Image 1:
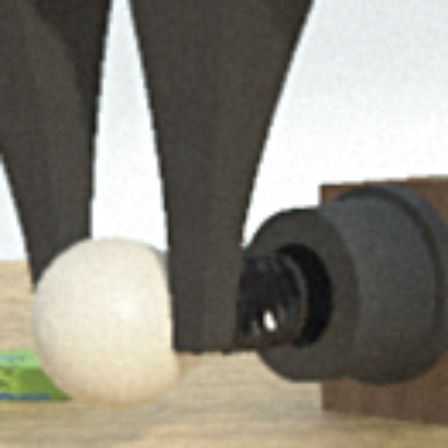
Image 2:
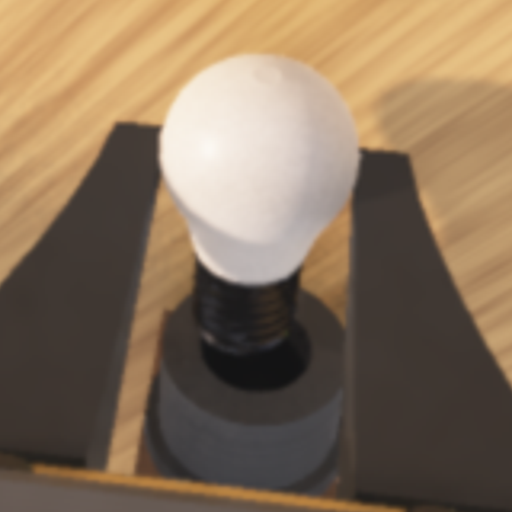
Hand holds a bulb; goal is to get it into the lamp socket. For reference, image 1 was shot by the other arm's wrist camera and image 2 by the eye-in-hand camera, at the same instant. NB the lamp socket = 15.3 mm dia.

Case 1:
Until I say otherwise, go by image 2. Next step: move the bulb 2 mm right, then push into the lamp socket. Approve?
Yes. It's already straight, so go ahead.
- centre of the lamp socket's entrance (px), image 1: (296, 295)
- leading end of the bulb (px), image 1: (276, 299)
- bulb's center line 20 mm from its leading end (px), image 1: (167, 314)
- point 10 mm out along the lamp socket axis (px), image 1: (244, 301)
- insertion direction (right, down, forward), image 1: [0.82, -0.15, 0.56]
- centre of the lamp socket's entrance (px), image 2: (256, 346)
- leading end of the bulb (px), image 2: (242, 316)
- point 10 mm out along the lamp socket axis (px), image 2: (261, 298)
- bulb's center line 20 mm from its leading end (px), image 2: (253, 207)
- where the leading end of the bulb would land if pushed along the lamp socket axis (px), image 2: (239, 344)
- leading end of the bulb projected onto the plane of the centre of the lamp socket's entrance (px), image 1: (307, 295)
